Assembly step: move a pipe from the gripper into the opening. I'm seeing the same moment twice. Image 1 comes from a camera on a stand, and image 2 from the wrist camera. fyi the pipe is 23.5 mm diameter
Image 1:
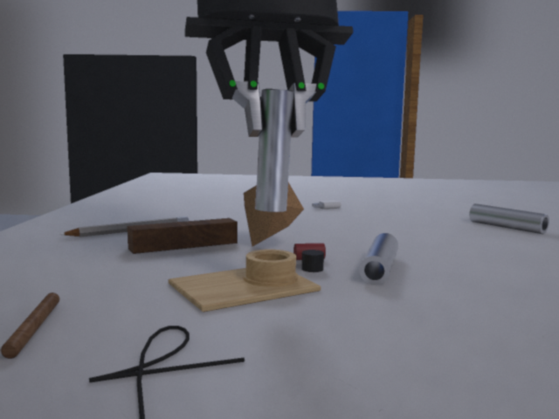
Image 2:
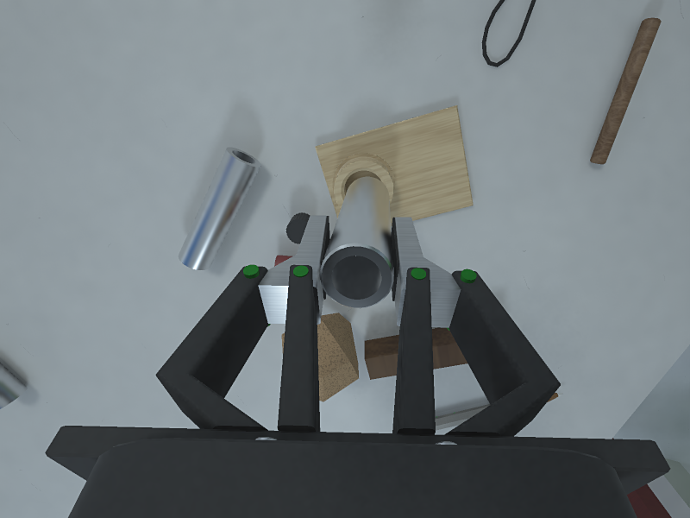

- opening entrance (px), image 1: (270, 255)
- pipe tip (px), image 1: (270, 209)
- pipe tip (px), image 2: (367, 198)
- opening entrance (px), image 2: (363, 190)
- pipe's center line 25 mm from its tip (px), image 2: (365, 213)
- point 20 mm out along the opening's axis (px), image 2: (363, 199)
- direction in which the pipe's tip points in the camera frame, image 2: [0.07, -0.41, 0.91]
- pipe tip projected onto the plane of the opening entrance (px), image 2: (366, 182)
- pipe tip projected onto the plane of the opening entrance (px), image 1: (270, 257)
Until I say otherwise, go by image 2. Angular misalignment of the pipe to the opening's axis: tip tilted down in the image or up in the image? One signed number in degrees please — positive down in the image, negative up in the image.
-1
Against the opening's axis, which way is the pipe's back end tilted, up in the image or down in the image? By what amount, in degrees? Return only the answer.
1° down
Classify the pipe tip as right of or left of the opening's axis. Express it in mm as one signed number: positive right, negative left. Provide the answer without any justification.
1.9
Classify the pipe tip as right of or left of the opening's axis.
right
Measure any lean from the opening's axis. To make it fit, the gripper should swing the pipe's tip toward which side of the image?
Left
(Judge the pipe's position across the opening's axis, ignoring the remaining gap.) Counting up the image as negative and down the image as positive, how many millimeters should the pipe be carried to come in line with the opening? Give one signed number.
+5.1 mm
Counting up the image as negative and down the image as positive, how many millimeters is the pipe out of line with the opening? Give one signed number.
-5.1 mm
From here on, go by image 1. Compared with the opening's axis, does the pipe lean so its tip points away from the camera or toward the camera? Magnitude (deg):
2° toward
